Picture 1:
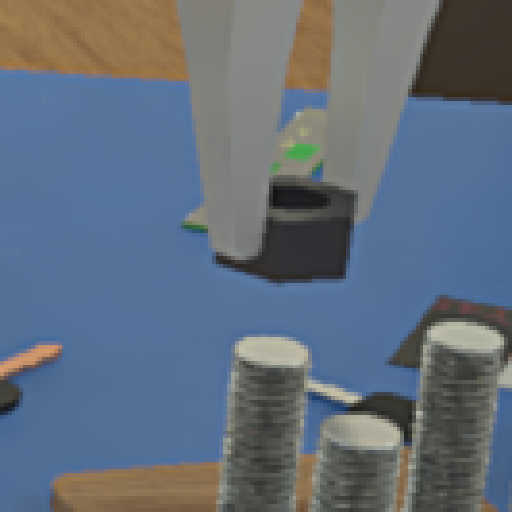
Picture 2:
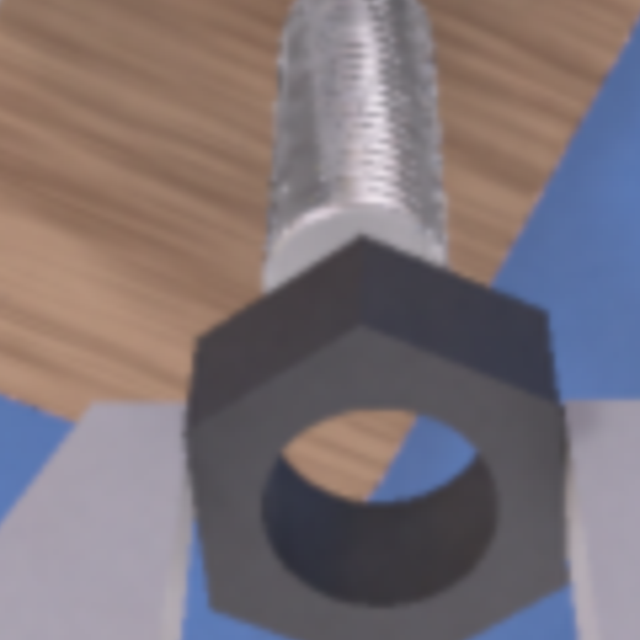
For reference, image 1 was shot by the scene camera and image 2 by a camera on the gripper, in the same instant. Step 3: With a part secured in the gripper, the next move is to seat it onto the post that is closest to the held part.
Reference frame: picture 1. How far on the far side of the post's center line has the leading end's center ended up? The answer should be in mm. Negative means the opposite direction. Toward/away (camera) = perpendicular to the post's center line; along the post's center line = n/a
-2
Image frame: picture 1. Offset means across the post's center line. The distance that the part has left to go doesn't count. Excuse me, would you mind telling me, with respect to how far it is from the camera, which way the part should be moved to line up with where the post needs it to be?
Farther from the camera
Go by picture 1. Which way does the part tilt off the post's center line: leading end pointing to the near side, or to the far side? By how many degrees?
0°
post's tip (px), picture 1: [272, 350]
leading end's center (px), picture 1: [282, 259]
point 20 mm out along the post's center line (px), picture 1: [282, 260]
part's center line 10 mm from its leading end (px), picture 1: [287, 213]
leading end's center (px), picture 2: [379, 408]
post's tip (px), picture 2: [356, 289]
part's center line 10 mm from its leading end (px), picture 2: [380, 482]
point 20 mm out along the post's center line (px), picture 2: [355, 416]
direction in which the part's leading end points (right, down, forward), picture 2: [0.00, -0.52, 0.85]
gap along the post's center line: 21 mm
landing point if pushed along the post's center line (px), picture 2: [378, 274]
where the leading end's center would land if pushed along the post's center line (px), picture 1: [272, 354]
